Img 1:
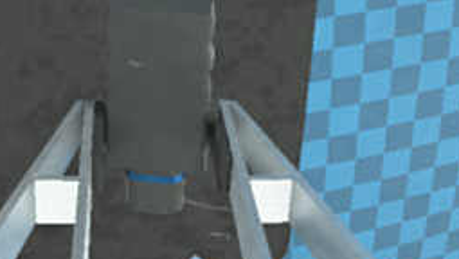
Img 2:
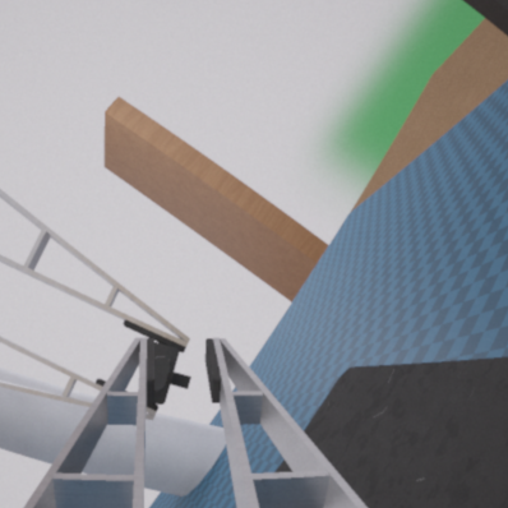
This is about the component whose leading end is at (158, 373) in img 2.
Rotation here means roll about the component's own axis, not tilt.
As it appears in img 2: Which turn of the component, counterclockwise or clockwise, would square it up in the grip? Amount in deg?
clockwise, 9 deg

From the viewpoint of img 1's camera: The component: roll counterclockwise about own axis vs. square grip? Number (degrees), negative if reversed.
-9

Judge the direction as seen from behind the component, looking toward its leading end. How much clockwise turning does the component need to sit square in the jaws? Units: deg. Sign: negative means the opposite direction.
-9
